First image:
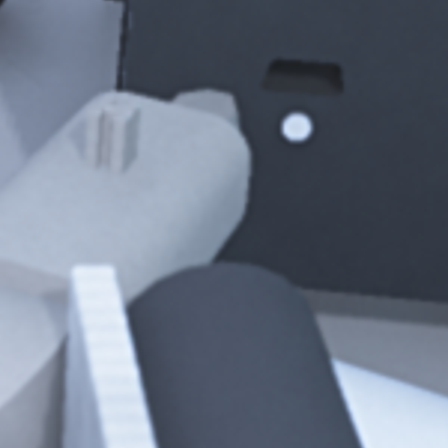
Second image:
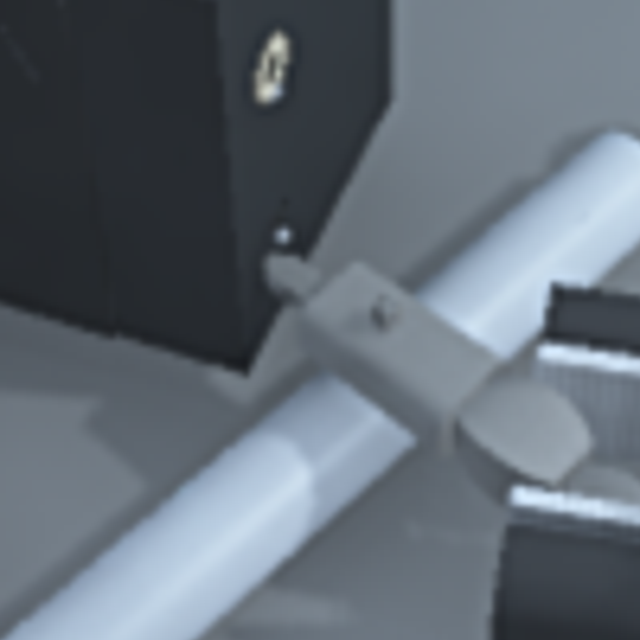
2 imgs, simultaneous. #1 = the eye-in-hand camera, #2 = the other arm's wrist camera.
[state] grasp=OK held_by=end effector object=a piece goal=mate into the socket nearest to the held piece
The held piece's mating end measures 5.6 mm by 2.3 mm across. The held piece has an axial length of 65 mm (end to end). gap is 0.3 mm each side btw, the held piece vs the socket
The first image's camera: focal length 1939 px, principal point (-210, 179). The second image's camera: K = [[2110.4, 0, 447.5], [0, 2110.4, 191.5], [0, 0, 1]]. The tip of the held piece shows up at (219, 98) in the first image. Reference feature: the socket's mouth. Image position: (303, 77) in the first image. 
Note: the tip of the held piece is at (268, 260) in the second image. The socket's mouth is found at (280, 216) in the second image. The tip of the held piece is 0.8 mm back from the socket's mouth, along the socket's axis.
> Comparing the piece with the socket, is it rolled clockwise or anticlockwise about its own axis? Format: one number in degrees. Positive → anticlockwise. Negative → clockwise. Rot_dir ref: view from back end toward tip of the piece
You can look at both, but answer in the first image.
1
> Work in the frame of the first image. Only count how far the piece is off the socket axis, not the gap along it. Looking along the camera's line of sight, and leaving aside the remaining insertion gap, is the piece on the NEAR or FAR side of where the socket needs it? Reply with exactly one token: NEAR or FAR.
FAR
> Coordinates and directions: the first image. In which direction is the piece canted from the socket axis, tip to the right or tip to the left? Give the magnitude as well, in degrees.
right, 21 degrees
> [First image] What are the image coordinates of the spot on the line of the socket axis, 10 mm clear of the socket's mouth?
(309, 142)
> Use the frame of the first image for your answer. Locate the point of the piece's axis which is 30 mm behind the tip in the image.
(54, 285)
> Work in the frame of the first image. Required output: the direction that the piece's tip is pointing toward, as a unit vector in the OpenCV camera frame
[0.52, -0.44, 0.73]
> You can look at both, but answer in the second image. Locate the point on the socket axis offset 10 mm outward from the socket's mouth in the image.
(349, 236)
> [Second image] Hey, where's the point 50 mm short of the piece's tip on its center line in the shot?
(559, 471)
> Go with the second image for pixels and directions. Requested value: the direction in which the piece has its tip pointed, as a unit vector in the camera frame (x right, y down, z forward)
[-0.75, -0.51, 0.42]
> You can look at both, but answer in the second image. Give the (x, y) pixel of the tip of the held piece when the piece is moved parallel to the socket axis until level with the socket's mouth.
(263, 258)
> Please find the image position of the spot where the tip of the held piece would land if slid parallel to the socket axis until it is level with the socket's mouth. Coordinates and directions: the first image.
(219, 93)
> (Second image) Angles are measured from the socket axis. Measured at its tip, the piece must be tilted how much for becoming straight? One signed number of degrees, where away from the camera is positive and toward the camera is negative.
-13°
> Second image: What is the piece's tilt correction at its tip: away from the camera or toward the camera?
The tip needs 13° toward the camera.
